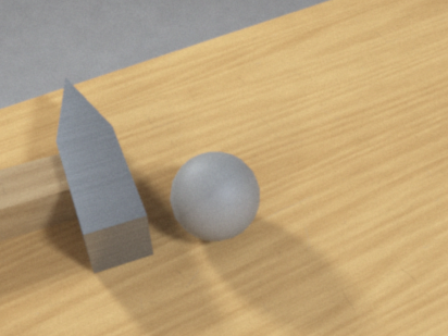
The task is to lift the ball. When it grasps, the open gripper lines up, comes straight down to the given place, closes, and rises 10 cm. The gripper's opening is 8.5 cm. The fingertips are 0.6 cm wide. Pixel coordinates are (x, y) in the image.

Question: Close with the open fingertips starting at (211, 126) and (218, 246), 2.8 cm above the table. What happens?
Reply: It's held firmly, and lifts cleanly.
